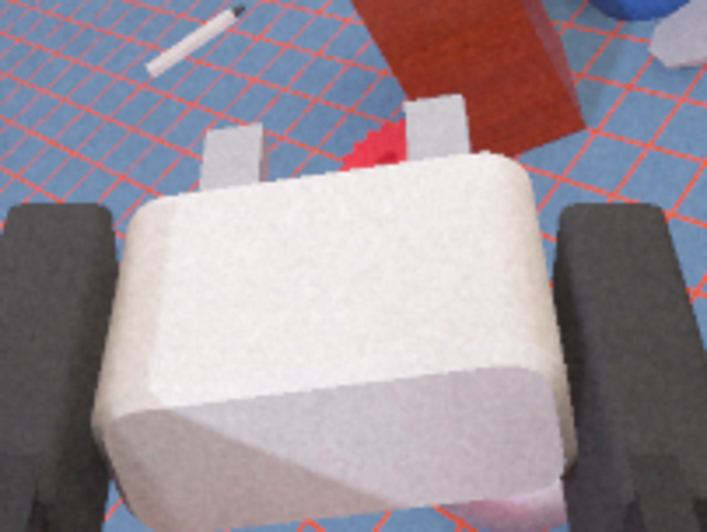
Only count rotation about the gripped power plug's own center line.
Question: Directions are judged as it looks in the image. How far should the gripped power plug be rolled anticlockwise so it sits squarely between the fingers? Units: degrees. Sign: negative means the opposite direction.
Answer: -11
